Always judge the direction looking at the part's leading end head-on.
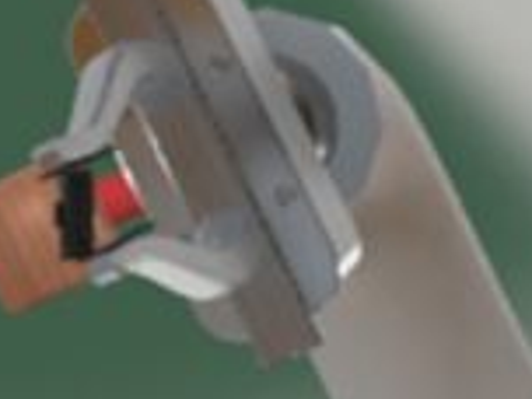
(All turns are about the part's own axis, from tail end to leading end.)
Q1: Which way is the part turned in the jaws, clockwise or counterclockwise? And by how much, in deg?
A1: 25° clockwise
